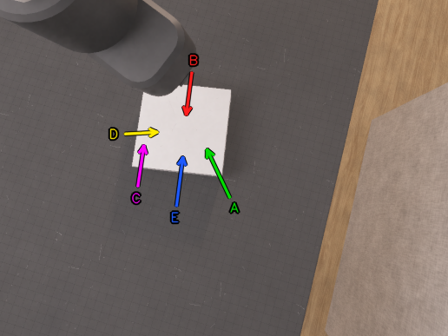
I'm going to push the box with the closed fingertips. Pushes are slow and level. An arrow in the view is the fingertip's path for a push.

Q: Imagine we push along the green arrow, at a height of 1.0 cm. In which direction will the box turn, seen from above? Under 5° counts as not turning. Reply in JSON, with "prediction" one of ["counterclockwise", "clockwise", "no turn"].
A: {"prediction": "counterclockwise"}
